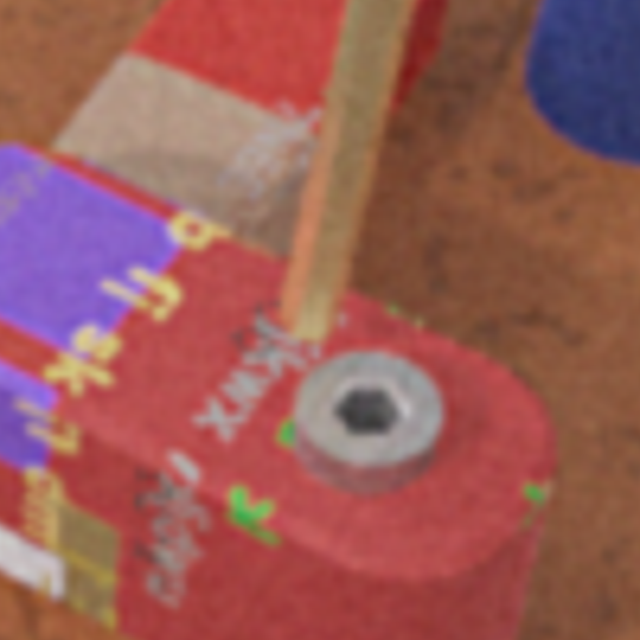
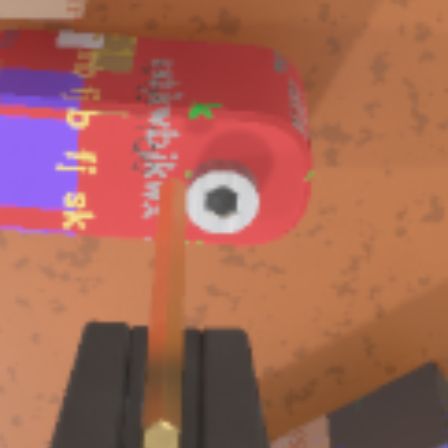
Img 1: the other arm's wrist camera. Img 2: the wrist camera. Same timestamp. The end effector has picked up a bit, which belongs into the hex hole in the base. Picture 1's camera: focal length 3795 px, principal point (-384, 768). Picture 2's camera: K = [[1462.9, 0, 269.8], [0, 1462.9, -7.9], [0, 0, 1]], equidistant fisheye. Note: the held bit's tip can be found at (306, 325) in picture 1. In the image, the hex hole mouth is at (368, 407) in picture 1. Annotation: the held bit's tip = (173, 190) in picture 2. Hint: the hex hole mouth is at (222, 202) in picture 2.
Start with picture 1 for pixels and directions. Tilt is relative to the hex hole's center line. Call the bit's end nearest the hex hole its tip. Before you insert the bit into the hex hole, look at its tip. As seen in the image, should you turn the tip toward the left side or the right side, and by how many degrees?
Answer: The right side, 3.7 degrees
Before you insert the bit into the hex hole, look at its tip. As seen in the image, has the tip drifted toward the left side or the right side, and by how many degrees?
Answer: The left side, 3.7 degrees
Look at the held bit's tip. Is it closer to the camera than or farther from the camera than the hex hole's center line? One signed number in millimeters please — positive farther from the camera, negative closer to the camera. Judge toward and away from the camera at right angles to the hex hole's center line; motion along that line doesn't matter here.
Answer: +5.9
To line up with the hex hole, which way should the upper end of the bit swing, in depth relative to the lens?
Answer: Toward the lens
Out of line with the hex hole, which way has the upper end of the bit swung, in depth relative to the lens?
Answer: Away from the lens
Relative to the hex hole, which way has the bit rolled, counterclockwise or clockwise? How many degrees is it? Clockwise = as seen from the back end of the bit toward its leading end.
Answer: Unclear from this view: somewhere between 3.0° clockwise and 29.0° counterclockwise. A closer look or another angle would help.
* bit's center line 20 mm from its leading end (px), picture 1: (350, 132)
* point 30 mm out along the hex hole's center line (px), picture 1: (410, 152)
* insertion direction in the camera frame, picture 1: [0.06, 0.54, 0.84]
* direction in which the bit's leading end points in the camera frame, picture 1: [-0.03, 0.65, 0.76]
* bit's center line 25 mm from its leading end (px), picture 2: (170, 255)
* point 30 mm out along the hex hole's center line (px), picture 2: (222, 313)
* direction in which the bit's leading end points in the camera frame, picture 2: [-0.04, -0.23, 0.97]
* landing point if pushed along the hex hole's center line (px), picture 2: (173, 183)
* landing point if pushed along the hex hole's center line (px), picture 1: (304, 342)
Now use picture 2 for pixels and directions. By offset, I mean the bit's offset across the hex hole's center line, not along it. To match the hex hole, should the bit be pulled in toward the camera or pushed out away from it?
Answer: Pushed out
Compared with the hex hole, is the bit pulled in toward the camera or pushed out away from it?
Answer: Pulled in
